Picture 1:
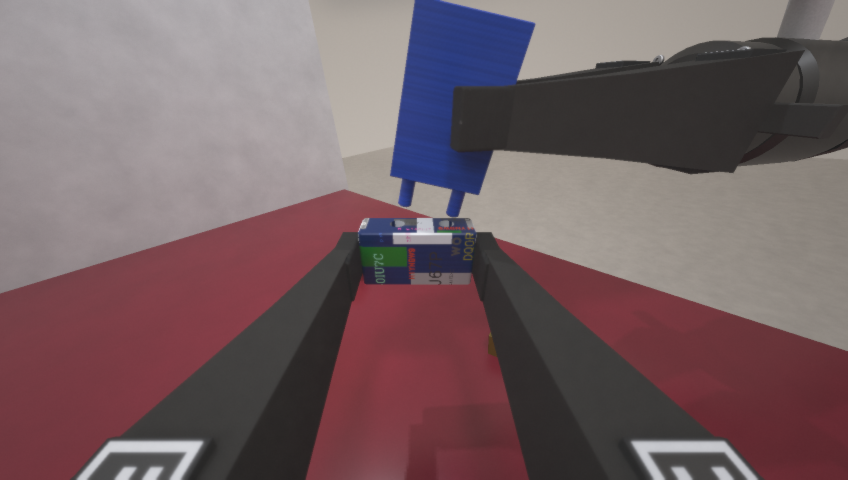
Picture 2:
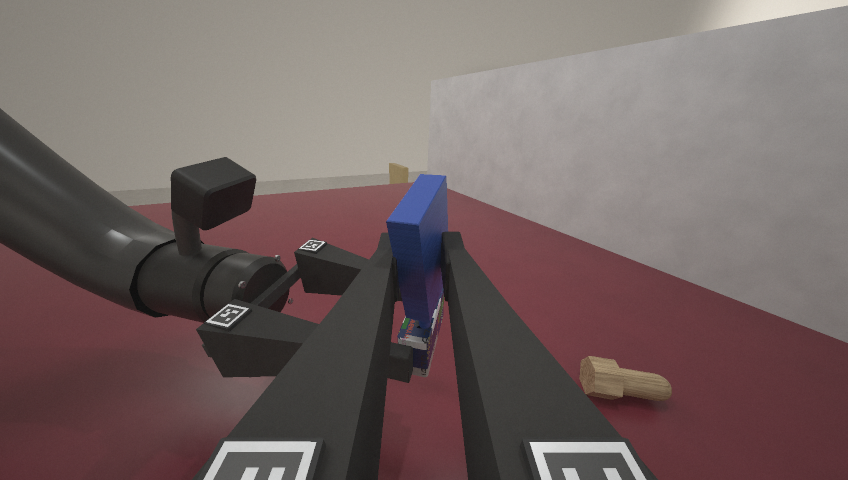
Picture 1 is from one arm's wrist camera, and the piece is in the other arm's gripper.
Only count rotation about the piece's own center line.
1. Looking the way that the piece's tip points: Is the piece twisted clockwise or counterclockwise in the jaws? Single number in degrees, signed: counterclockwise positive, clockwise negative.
-19
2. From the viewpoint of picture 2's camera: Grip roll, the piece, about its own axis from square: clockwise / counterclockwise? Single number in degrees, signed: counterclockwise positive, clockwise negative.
-19
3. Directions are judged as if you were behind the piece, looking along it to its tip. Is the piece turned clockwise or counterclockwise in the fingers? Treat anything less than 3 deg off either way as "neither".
clockwise
